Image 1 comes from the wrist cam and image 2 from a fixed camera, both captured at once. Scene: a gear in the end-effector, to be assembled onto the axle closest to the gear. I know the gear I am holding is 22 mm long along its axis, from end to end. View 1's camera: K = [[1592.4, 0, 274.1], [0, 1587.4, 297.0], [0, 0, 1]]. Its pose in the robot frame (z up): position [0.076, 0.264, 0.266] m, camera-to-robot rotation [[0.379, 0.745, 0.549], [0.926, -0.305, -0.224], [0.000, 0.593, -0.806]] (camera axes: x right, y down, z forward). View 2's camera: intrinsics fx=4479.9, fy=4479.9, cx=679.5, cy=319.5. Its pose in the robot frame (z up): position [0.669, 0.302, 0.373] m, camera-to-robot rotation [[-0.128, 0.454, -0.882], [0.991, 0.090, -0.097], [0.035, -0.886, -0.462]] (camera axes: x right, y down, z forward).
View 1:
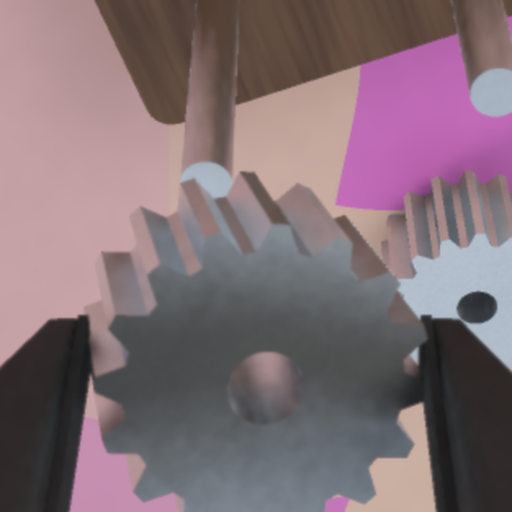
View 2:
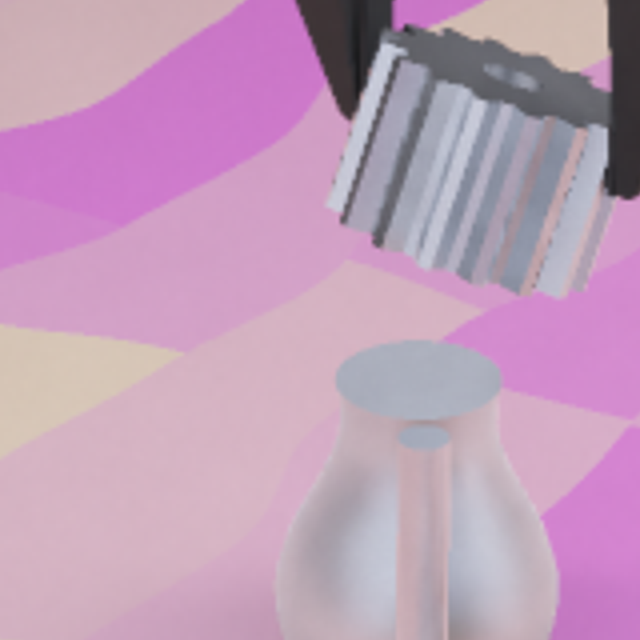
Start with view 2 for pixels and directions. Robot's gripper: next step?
Swing the gear's rear end 18 deg left and 11 deg towards the camera, pivoting on its leading end. Move the gear 3.8 mm left and 1.9 mm away from the camera. Then guide it straight on.

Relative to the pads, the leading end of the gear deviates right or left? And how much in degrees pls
9 deg left
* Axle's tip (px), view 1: (206, 184)
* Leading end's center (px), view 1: (234, 318)
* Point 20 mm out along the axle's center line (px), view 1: (200, 274)
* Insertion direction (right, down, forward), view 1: [0.00, -0.59, 0.81]
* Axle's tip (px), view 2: (424, 437)
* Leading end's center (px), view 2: (456, 241)
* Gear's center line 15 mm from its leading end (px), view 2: (494, 130)
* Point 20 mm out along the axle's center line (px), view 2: (425, 299)
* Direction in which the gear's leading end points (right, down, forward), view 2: [-0.33, 0.91, 0.26]
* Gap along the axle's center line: 29.2 mm
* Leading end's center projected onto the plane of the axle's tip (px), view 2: (453, 445)
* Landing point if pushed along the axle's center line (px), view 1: (239, 181)

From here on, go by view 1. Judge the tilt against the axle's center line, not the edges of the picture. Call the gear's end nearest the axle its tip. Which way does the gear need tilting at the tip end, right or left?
Right

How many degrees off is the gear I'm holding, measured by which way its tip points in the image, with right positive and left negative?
-8°
